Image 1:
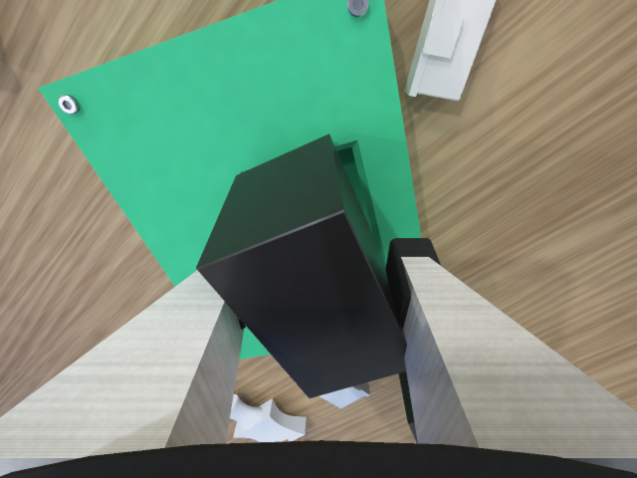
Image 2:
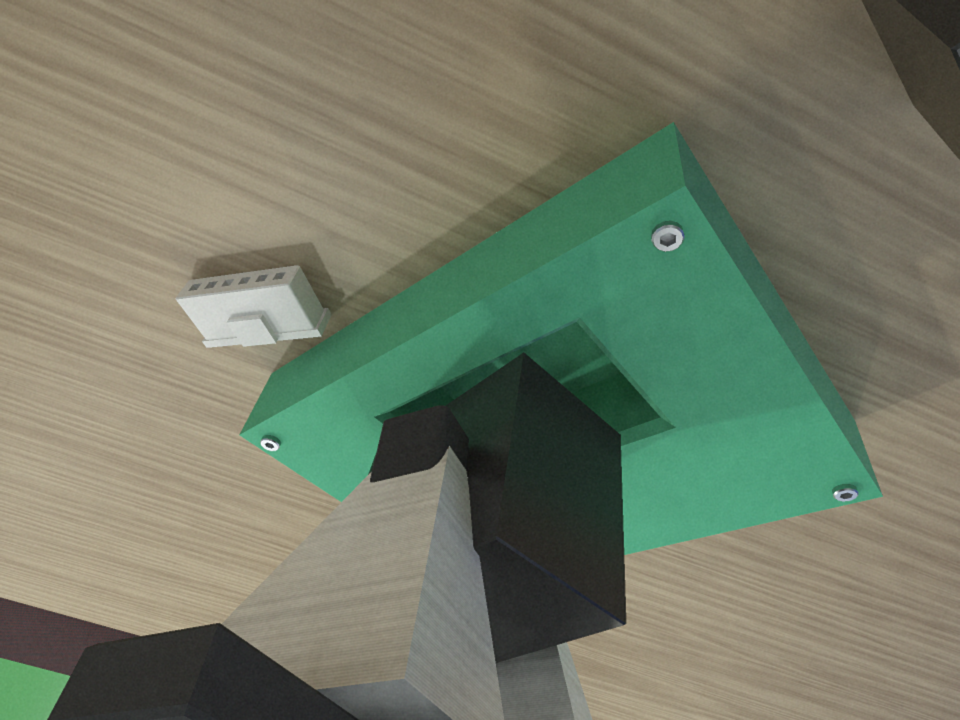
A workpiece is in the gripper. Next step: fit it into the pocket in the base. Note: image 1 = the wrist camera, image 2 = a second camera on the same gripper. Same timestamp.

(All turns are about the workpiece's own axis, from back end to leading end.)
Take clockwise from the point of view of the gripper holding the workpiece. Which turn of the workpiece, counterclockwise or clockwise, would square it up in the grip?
Clockwise
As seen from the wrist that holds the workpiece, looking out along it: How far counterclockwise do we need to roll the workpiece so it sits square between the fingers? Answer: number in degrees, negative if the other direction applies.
-24
